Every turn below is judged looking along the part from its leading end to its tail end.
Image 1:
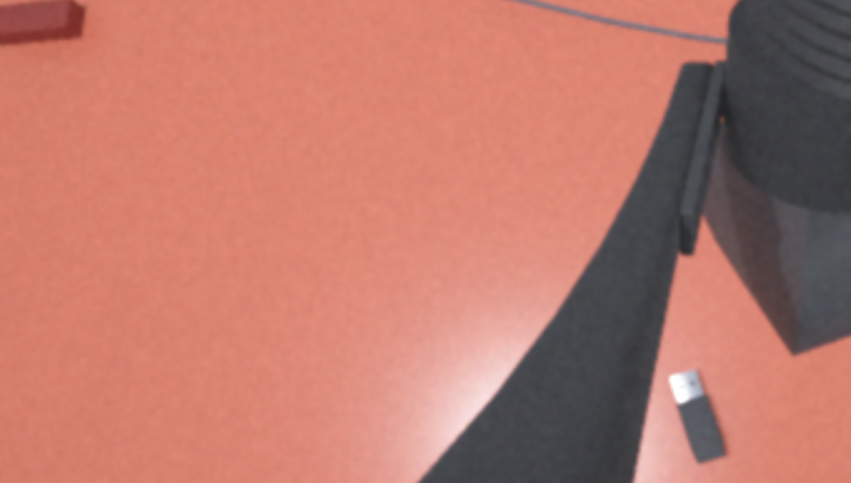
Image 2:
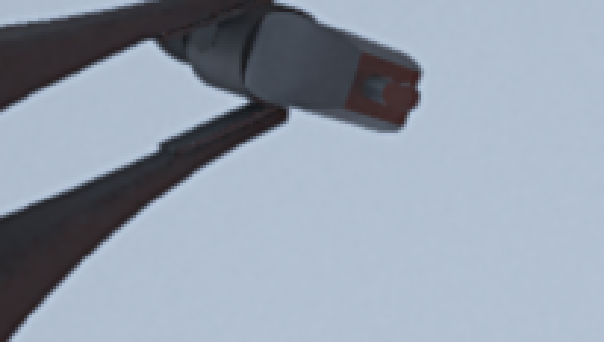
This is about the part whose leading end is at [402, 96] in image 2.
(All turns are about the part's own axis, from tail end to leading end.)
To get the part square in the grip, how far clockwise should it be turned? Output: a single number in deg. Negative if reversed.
-31

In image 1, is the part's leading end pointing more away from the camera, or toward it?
Away

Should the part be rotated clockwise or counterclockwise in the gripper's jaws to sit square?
Counterclockwise
